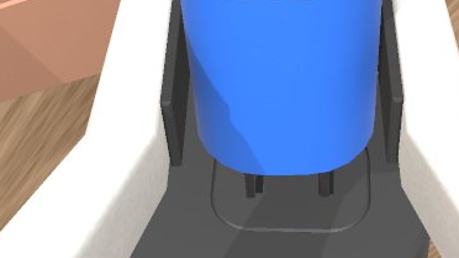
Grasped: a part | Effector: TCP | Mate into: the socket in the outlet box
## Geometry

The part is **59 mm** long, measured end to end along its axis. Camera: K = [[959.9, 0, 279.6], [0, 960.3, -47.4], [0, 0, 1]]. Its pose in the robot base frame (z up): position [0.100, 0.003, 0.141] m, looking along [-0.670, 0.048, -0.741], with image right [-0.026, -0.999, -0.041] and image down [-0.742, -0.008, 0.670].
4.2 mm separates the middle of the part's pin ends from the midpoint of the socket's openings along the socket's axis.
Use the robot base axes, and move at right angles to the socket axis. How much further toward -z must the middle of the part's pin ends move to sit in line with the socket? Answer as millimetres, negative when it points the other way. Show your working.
Move to the right ≈ 0.6 mm, along [0.00, -1.00, -0.06]
Move further from the camera ≈ 4.4 mm, along [0.00, 0.06, -1.00]
z: 0.6 × -0.06 + 4.4 × -1.0 = -4.4 mm
=> 4.4
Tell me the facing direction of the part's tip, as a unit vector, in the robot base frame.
[-1.00, 0.00, 0.01]
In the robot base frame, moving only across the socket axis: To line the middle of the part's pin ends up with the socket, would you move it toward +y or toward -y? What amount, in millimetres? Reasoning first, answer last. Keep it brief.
Move to the right ≈ 0.6 mm, along [0.00, -1.00, -0.06]
Move further from the camera ≈ 4.4 mm, along [0.00, 0.06, -1.00]
y: 0.6 × -1.0 + 4.4 × 0.06 = -0.3 mm
=> -y, 0.3 mm
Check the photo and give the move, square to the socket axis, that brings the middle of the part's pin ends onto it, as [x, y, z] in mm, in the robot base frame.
[0.0, -0.4, -4.5]
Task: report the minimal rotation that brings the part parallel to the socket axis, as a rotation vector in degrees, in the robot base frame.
[0, 0, 0]
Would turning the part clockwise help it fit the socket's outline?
Yes.
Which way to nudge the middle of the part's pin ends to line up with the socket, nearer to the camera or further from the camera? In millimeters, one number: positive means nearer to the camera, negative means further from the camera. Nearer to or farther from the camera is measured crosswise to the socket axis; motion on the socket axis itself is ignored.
-4.4
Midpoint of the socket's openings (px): (291, 175)
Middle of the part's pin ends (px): (287, 183)
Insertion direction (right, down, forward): [0.03, 0.74, 0.67]
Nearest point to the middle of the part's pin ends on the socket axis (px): (290, 161)
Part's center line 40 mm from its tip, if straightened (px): (282, 24)
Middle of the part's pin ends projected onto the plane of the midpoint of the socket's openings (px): (288, 197)
